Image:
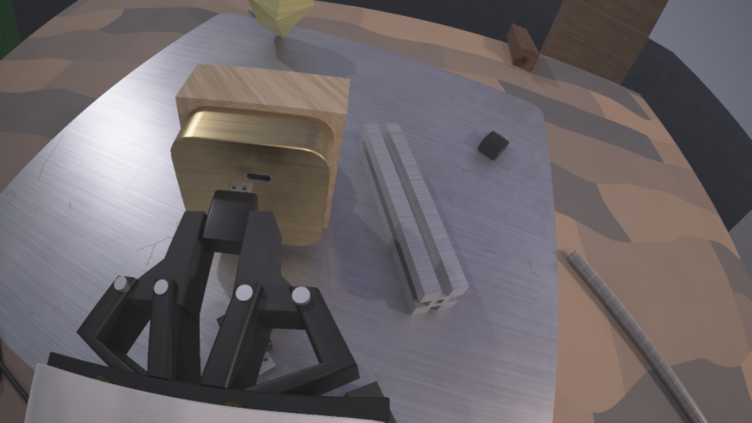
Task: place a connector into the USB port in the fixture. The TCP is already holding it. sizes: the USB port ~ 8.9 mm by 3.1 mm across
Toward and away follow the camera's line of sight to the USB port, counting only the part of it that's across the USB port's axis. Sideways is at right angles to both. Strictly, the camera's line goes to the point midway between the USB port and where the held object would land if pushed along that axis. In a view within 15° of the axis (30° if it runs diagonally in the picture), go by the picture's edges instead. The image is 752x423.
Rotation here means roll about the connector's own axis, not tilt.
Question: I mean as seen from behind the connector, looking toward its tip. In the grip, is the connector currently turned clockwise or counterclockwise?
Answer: Clockwise
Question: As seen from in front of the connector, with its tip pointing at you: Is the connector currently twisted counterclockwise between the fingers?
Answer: Yes
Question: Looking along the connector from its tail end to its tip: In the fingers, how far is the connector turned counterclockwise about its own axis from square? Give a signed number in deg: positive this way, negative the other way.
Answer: -10
